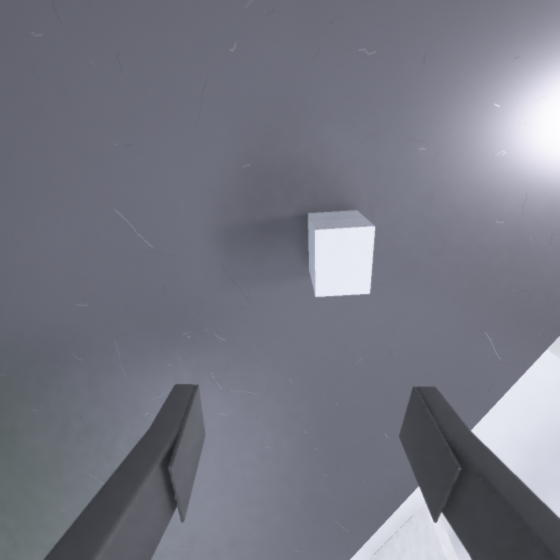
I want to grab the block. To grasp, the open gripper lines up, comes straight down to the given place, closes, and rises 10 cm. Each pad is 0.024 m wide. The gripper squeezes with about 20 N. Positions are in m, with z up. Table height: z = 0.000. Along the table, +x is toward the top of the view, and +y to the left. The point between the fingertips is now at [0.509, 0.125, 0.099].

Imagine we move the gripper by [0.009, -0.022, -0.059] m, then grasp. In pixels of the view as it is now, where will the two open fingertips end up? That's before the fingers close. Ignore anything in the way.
[271, 299] and [405, 301]

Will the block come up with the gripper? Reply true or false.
false
